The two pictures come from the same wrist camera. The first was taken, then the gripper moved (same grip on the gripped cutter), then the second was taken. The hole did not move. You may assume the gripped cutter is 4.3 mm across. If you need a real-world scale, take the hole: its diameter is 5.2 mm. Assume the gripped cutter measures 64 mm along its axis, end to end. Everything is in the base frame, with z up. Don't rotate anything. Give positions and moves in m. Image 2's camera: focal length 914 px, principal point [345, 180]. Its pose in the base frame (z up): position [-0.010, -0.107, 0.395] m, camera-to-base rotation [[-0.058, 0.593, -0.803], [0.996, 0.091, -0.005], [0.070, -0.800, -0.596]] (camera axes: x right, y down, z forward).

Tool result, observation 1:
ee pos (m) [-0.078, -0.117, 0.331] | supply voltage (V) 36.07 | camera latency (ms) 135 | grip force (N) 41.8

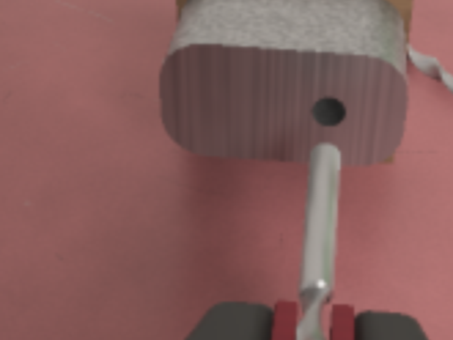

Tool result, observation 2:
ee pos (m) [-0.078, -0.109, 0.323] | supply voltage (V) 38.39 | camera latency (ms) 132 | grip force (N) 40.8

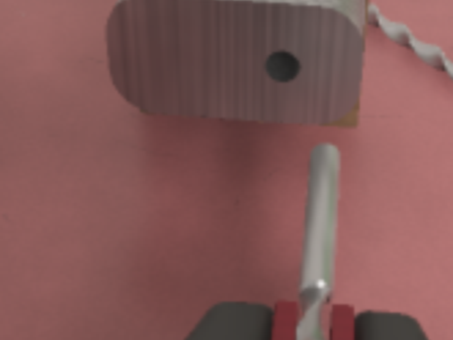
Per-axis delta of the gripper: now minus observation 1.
[0.000, 0.008, -0.008]
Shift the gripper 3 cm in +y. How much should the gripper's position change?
[0.000, 0.030, 0.000]
